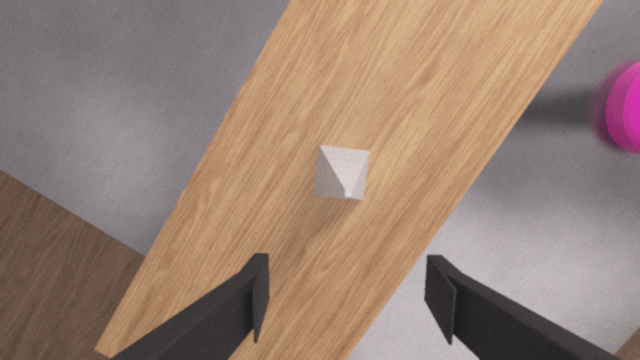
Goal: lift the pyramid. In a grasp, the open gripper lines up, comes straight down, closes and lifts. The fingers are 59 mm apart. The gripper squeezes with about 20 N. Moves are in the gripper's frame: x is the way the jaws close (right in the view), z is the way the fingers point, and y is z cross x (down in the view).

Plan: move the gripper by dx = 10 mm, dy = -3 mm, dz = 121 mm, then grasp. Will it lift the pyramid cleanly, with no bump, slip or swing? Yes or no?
Yes
